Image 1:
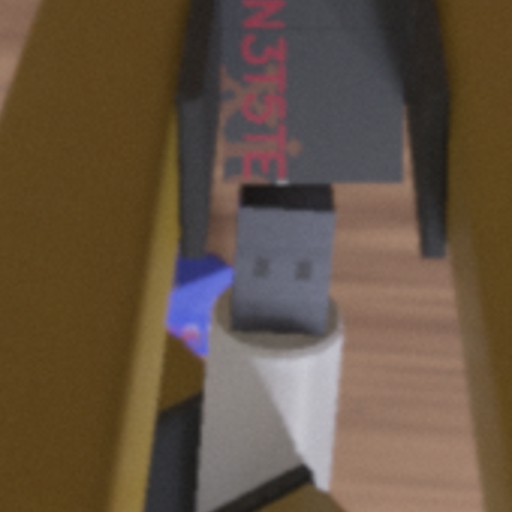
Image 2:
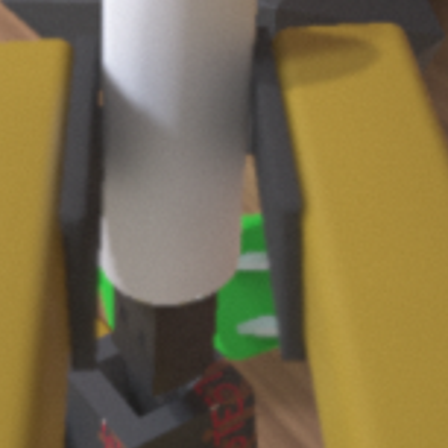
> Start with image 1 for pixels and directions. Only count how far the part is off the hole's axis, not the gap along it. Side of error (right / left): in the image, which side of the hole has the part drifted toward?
Left

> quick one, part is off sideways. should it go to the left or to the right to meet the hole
to the right

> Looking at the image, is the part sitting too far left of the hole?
Yes

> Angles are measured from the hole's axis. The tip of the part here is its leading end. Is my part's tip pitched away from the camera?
No.

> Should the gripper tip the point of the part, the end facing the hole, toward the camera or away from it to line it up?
Away from it

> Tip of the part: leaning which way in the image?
Right

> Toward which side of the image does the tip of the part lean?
Right
